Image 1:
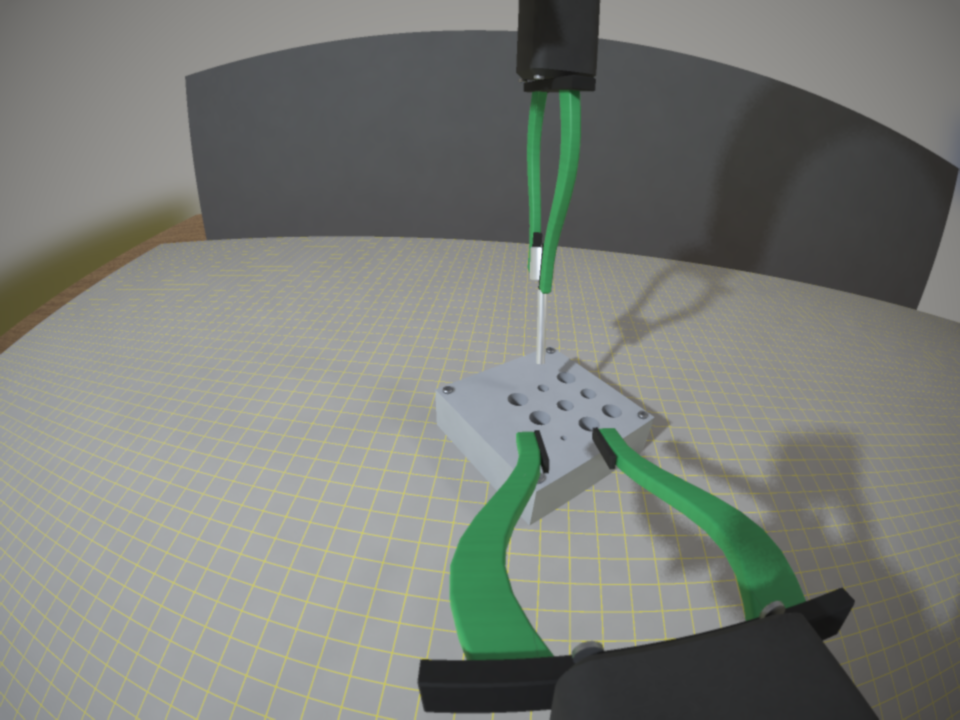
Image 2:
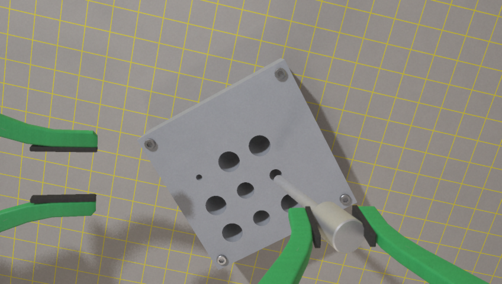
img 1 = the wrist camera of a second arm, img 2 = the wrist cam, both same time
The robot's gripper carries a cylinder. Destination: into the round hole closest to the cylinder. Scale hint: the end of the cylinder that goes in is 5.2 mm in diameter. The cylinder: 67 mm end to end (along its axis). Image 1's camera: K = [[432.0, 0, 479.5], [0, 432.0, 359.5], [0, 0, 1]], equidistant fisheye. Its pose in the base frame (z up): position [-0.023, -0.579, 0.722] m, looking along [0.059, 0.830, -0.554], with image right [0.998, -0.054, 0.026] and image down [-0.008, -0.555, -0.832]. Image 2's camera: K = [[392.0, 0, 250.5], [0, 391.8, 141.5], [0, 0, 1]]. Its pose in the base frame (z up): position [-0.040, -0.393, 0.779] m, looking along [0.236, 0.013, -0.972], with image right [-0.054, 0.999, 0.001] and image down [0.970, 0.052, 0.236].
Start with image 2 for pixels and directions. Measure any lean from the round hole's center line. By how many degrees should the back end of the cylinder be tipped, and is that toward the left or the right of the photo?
19°, toward the left.
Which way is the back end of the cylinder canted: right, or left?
It's canted right.
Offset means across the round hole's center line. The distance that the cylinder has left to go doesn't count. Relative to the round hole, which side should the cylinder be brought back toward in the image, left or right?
Left
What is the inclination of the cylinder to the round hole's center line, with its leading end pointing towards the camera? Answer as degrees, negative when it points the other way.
5
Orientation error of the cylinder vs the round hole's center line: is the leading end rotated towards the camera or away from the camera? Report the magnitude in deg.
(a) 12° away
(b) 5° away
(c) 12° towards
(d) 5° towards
d
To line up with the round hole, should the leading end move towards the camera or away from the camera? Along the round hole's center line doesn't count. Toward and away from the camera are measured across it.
Away
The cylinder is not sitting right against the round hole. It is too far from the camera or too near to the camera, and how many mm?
Too near to the camera, by 3.5 mm.
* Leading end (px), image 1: (540, 363)
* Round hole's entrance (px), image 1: (543, 388)
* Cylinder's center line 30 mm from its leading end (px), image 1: (541, 312)
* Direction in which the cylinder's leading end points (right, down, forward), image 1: [0.00, 0.97, 0.25]
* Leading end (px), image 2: (278, 179)
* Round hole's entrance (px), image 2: (275, 175)
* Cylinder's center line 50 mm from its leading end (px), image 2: (326, 218)
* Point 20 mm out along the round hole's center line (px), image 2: (278, 187)
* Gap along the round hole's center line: 18.4 mm
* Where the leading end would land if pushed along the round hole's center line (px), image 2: (276, 169)
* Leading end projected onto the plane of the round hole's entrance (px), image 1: (537, 388)
